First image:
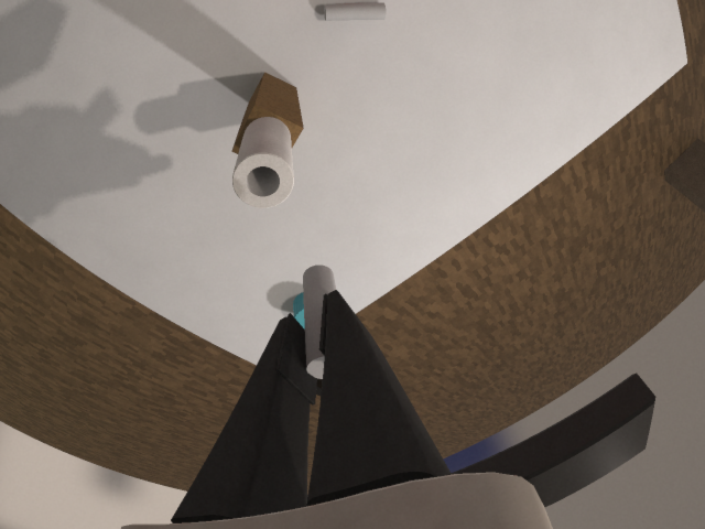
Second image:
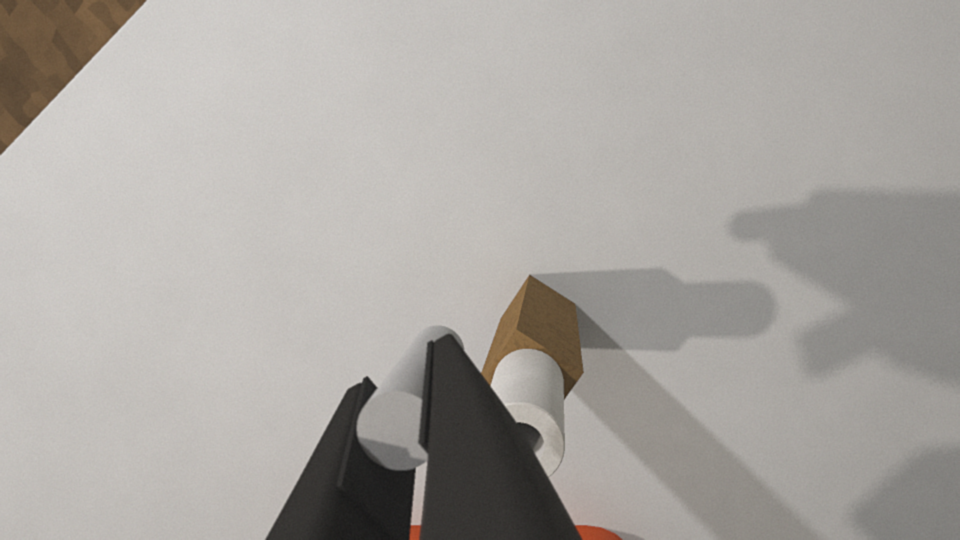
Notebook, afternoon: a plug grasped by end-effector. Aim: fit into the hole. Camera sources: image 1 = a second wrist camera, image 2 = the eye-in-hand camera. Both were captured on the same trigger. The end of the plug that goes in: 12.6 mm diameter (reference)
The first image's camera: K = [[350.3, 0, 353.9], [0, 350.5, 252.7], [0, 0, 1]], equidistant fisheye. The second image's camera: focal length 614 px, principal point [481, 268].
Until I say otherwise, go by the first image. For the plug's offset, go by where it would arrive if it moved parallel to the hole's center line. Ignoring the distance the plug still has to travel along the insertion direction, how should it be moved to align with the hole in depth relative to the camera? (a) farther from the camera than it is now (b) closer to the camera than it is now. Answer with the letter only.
b
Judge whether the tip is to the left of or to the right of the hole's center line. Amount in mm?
Right, 19 mm
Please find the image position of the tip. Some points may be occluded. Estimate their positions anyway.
[318, 276]
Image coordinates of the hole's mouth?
[263, 181]
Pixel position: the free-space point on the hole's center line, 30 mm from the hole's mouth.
[259, 226]
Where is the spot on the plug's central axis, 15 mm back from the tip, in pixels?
[321, 305]
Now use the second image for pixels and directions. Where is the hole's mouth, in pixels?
[520, 445]
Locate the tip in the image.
[438, 350]
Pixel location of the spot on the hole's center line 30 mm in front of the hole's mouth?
[511, 508]
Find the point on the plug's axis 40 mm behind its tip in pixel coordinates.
[399, 427]
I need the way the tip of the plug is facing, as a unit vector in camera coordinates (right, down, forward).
[0.09, -0.18, 0.98]
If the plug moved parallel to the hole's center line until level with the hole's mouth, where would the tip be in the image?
[453, 326]
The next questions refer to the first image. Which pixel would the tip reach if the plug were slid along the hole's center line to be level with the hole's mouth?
[313, 244]
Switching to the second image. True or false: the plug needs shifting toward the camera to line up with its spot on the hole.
False
